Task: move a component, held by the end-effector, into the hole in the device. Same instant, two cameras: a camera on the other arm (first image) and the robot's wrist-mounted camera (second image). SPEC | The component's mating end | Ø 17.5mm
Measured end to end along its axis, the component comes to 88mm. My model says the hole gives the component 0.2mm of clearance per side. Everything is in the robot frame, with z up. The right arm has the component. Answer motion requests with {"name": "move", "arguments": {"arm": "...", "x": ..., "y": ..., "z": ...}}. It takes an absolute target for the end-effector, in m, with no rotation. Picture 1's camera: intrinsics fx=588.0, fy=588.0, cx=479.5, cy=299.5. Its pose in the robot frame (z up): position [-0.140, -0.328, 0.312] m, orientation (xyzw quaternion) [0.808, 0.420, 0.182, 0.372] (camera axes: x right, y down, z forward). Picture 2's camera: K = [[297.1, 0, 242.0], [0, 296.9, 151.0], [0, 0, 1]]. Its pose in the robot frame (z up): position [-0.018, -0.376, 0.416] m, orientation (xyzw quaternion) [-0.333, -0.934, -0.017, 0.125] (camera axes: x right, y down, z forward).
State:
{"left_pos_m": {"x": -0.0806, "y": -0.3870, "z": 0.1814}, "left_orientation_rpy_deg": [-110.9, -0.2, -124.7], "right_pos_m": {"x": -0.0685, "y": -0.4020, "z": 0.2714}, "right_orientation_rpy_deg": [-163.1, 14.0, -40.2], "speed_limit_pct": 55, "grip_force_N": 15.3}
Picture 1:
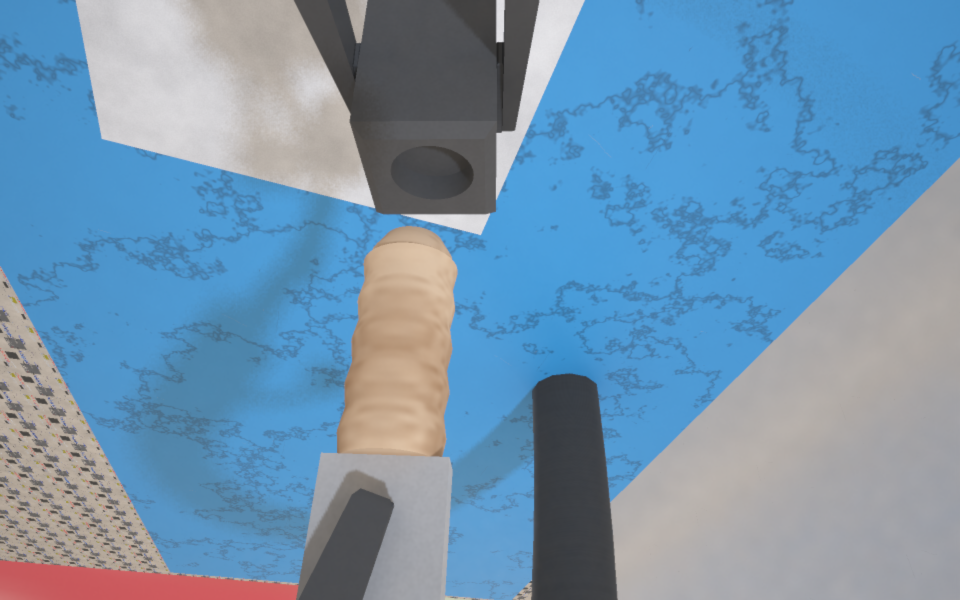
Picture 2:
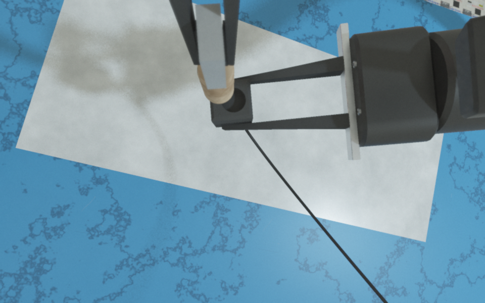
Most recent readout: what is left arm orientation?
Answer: [-110.9, -0.2, -124.7]
